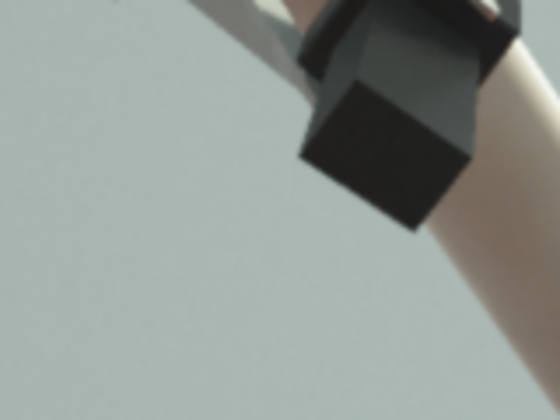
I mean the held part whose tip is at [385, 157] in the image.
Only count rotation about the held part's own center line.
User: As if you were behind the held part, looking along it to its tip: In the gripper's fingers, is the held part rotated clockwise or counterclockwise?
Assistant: Clockwise
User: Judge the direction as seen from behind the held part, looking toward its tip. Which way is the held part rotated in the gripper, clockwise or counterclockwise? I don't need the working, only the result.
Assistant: Clockwise
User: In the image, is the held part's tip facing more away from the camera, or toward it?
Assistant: Toward
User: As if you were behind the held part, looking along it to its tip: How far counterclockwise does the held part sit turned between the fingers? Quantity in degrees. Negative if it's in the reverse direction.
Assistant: -13
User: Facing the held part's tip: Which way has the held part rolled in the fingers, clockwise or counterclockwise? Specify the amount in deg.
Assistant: Counterclockwise, 13 deg
